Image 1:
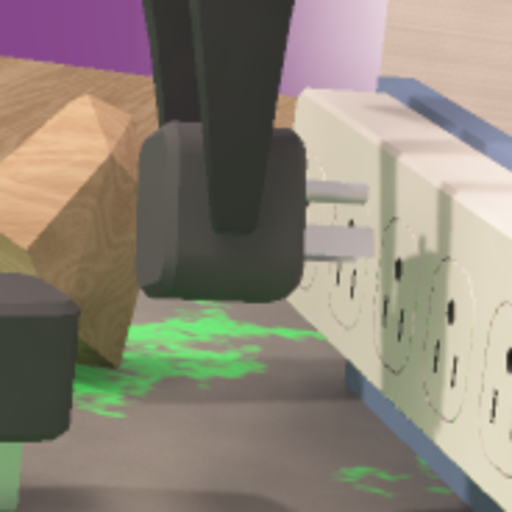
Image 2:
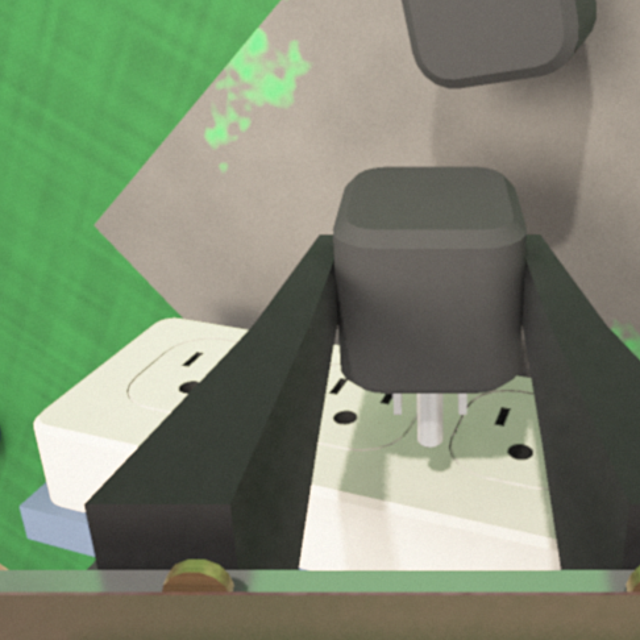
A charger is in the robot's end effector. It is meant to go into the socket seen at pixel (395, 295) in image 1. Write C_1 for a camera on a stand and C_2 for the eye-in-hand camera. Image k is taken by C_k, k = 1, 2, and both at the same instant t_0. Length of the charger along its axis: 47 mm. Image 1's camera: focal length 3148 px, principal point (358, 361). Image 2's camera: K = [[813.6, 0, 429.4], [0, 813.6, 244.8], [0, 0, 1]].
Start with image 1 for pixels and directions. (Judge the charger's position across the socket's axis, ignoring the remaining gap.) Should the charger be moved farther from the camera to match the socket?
Yes
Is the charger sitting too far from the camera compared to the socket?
No
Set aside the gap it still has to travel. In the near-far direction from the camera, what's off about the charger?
It's too near the camera.
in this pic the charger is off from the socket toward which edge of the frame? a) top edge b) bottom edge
a
